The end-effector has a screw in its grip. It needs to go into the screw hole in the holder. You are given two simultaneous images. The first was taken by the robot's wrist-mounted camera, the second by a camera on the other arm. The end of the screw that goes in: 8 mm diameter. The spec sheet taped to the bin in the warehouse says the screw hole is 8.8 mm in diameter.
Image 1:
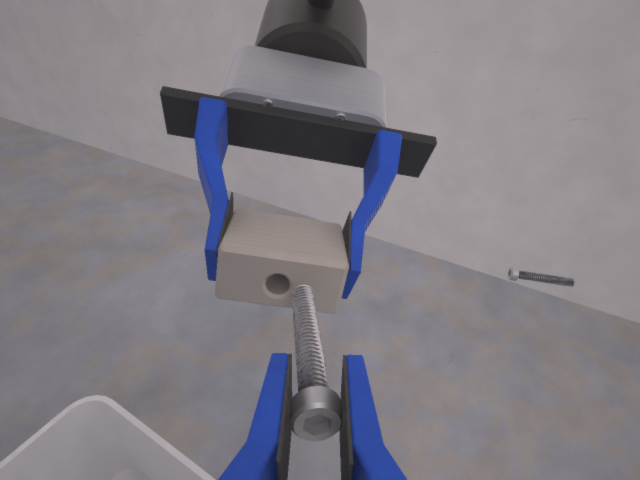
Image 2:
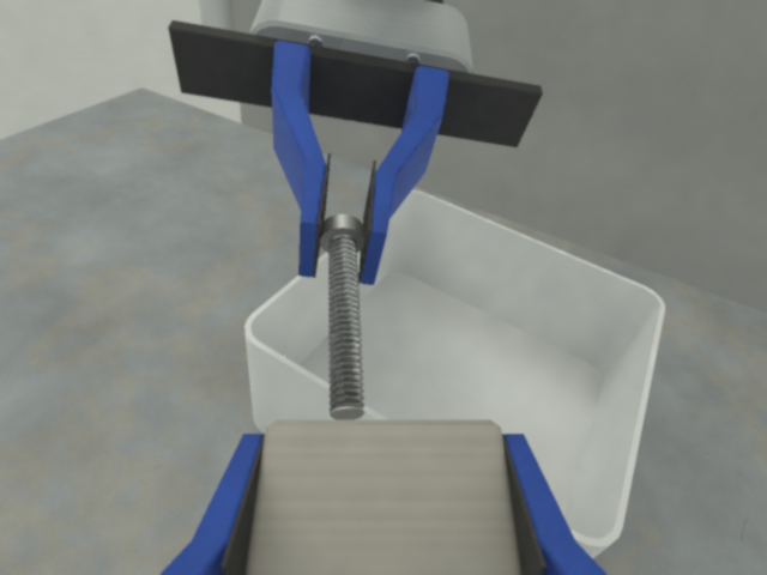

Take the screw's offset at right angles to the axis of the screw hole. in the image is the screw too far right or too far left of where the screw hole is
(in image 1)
too far right
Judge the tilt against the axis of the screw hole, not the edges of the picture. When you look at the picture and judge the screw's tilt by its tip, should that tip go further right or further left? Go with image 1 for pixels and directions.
The tip should go further right.
